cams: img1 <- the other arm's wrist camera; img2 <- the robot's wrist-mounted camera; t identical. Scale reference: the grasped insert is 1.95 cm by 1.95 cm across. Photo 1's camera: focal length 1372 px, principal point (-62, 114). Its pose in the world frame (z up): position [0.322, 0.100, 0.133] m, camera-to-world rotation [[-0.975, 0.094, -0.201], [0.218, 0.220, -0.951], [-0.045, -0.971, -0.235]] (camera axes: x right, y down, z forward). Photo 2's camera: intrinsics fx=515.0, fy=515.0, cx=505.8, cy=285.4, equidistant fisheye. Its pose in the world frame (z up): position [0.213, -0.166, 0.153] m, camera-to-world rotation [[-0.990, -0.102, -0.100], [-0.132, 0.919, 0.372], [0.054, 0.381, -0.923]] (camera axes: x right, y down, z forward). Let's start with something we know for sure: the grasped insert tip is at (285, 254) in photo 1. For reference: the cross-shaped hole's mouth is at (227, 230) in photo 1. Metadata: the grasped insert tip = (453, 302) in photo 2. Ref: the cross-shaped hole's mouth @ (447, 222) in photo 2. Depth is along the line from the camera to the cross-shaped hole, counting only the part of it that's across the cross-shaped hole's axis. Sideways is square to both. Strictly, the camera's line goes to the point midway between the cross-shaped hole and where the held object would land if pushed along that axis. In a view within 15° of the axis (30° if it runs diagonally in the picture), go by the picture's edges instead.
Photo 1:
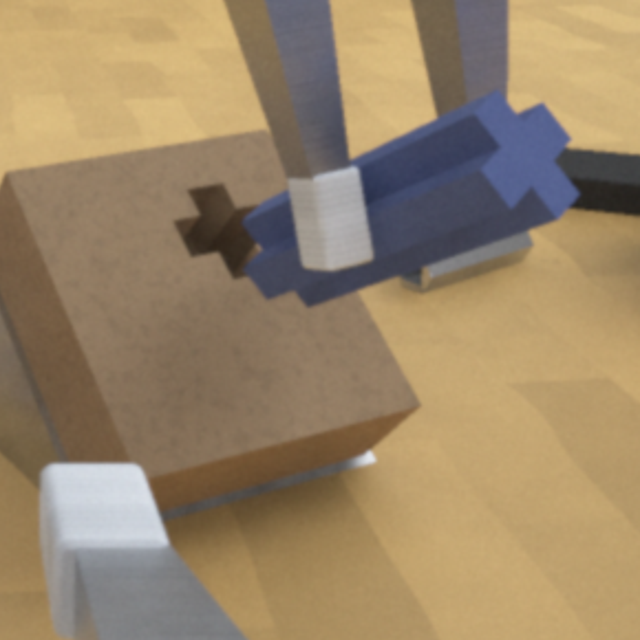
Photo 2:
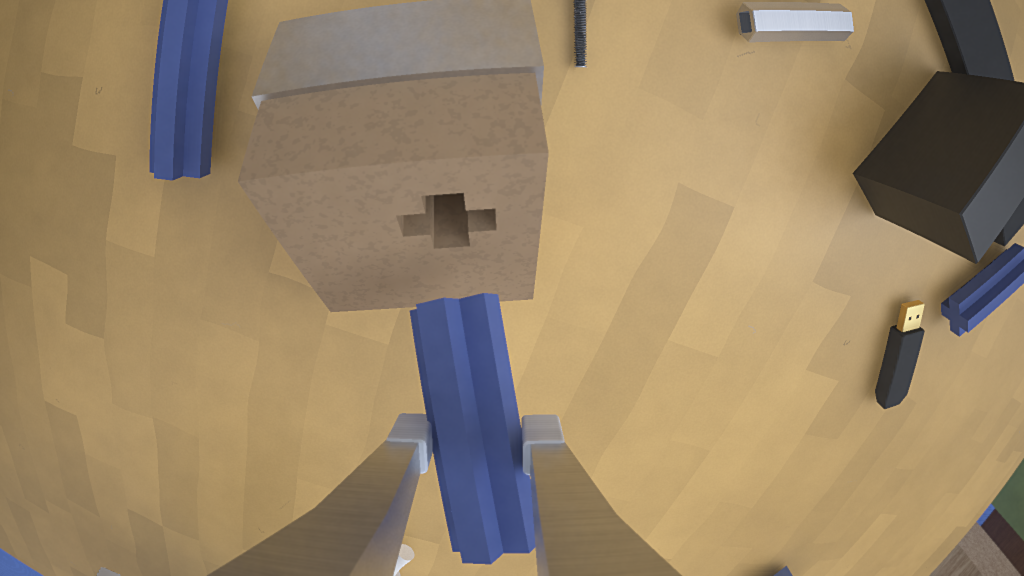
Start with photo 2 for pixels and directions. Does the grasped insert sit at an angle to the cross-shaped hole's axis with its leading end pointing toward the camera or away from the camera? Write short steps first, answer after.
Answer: If it were straight, the grasped insert would be seen about 66° from end-on
It's seen about 83° from end-on
Its rear end leans 83 - 66 = 17° away from the camera, so its leading end points toward the camera
Answer: toward
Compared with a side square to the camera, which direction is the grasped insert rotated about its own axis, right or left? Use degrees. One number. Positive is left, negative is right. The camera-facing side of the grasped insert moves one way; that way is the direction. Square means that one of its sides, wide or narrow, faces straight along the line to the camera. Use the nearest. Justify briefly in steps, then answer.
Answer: Across its leading end, its midline runs from (418, 310) to (491, 293)
Square to the camera, that would run from (410, 309) to (495, 295)
So it's rolled about 30° left
Answer: +30
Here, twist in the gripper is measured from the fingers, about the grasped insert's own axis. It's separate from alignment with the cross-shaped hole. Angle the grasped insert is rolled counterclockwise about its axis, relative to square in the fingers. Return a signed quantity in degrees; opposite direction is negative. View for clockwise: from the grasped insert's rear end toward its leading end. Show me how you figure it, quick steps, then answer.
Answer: Across its leading end, its midline runs from (418, 310) to (491, 293)
Square in the fingers, that would run from (411, 309) to (495, 295)
So it's rolled about 25° counterclockwise
Answer: +25
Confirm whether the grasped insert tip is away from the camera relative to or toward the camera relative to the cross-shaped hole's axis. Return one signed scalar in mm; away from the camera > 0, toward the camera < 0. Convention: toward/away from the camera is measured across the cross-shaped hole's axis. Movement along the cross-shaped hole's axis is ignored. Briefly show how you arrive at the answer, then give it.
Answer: Photo 2: leading end at (453, 302), cross-shaped hole at (447, 222)
Photo 1: leading end at (285, 254), cross-shaped hole at (227, 230)
Let g be the gap along the axis, d the offset away from photo 2's camera, and s the offset to the right in photo 2
s ≈ 0.8 mm
In photo 2 it looks 17.9 mm out along the axis: 0.84 g + 0.55 d = 17.9
In photo 1 it looks 2.4 mm out along the axis: 0.66 g - 0.48 d + 0.58 s = 2.4
Solving: g = 12.6 mm, d = 13.3 mm
Answer: +13.3
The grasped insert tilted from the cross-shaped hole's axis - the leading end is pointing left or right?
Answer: left
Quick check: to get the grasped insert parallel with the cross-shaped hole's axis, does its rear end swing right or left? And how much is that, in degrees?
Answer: left, 7°
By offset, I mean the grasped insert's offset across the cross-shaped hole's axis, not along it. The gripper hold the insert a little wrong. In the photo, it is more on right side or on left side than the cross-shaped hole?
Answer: Right side
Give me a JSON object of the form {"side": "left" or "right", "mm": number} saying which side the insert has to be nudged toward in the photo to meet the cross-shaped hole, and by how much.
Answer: {"side": "left", "mm": 0.8}
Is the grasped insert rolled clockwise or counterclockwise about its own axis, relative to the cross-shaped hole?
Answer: counterclockwise
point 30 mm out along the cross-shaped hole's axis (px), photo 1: (293, 140)
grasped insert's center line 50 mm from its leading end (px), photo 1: (490, 169)
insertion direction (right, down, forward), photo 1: [-0.22, 0.60, 0.77]
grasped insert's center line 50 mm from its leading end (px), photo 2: (490, 518)
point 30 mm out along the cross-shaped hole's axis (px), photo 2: (451, 357)
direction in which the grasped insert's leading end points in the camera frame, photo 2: [-0.17, -0.97, 0.14]
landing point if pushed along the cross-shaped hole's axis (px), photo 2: (451, 253)
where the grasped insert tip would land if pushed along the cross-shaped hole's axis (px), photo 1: (256, 289)
